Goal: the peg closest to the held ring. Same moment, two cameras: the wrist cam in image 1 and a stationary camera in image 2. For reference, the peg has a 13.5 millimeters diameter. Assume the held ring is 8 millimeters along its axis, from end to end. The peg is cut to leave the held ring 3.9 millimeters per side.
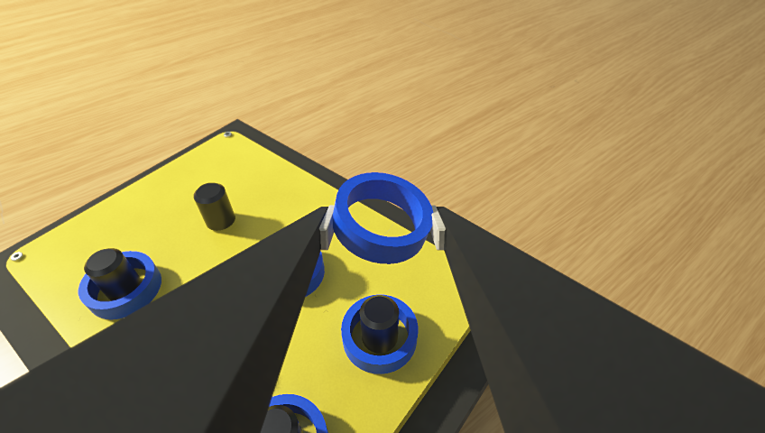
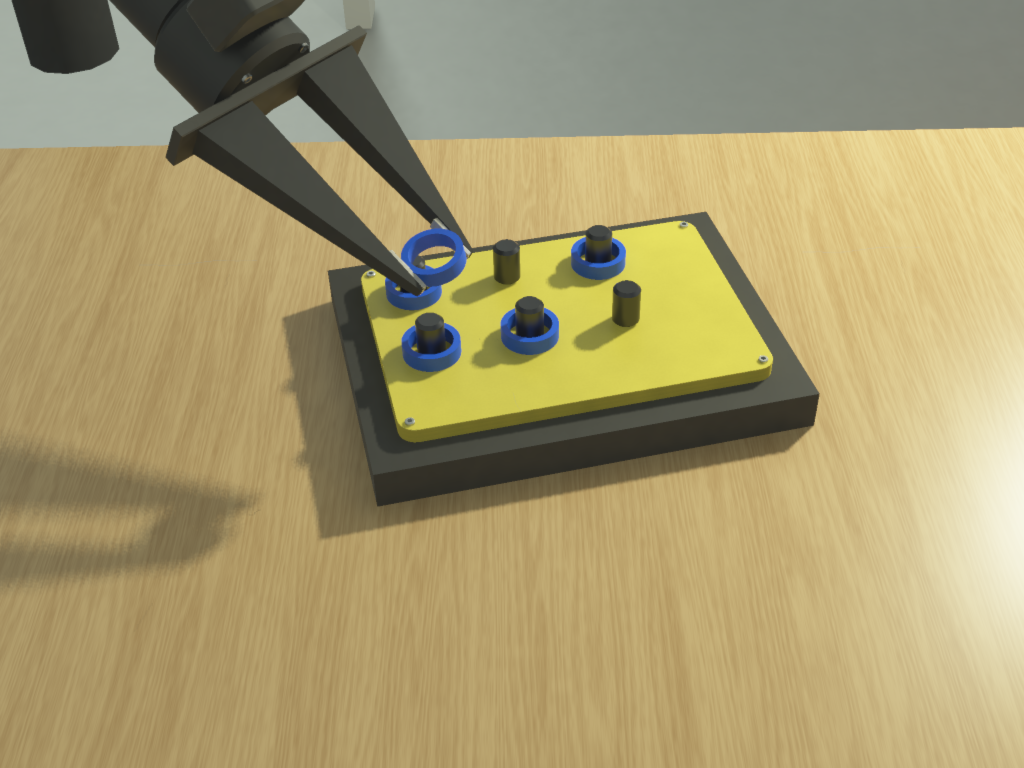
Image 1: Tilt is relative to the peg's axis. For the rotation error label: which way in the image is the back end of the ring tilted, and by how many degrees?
Right, 13°
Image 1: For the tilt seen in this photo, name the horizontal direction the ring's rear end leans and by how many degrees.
Right, 13°
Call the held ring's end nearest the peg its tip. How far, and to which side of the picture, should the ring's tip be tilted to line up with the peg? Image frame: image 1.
13° to the right
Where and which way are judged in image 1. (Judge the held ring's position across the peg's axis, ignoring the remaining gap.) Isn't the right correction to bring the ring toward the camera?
Yes
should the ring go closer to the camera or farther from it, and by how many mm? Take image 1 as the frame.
closer to the camera, 7 mm
